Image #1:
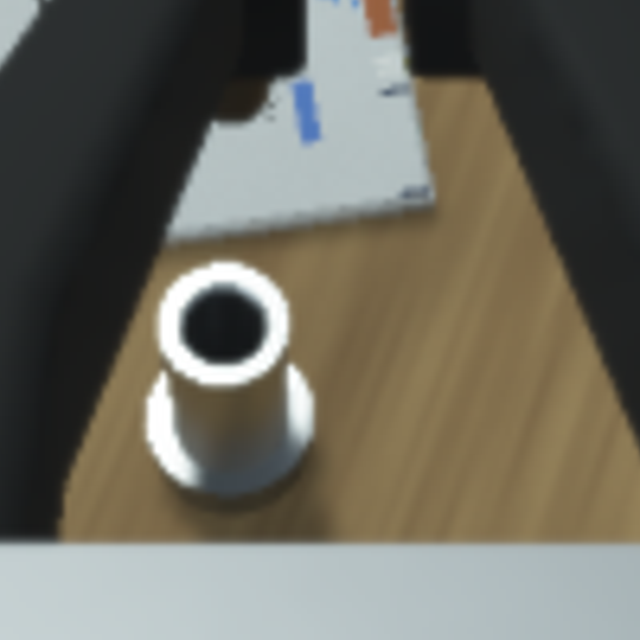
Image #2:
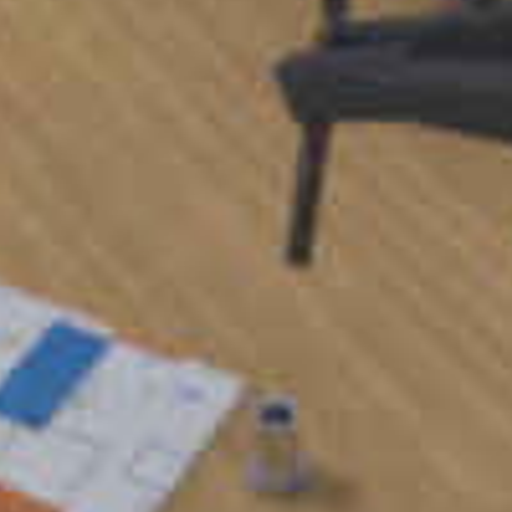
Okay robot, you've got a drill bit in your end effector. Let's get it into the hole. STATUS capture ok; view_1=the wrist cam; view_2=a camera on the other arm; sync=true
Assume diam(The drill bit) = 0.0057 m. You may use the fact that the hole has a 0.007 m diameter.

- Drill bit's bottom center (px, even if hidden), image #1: (228, 94)
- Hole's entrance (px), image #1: (223, 324)
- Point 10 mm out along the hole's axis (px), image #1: (220, 273)
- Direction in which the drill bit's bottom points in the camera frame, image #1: [-0.20, 0.58, 0.79]
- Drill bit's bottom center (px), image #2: (297, 262)
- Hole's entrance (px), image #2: (276, 412)
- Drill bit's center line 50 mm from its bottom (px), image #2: (329, 43)
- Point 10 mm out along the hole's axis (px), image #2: (276, 383)
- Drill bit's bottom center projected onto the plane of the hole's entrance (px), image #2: (296, 415)
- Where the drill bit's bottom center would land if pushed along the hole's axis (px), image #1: (244, 368)
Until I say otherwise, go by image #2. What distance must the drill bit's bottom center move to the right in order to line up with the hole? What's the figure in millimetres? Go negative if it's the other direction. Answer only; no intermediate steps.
-4.5
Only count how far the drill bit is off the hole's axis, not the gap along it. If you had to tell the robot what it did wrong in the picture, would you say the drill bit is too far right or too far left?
I'd say it's too far right.
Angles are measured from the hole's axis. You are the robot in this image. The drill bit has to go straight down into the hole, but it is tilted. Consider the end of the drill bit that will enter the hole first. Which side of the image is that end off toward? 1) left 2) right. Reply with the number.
1
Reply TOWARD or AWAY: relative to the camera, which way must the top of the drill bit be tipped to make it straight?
TOWARD
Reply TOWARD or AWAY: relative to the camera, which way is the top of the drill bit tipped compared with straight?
AWAY
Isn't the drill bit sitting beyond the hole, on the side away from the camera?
No
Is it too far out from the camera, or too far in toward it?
Too far in toward the camera, 1.0 mm.
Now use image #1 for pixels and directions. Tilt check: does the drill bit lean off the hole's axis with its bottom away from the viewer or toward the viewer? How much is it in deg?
Hard to tell from this view: probably between 18 deg toward and 35 deg away. I'd look again from closer, or from another side.
